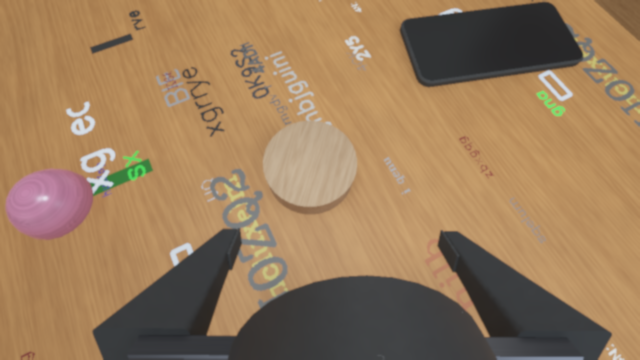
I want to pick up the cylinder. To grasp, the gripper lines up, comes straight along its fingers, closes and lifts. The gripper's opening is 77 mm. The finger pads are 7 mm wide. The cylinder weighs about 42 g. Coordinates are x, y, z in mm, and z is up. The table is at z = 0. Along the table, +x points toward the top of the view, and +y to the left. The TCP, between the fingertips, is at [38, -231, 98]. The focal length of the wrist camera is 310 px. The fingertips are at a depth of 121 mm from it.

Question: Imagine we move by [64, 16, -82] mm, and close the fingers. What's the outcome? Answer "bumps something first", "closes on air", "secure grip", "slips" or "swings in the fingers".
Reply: secure grip

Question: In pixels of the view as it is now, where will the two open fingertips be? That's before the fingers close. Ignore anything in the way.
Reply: [251, 166] and [360, 167]

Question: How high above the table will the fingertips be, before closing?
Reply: 16 mm
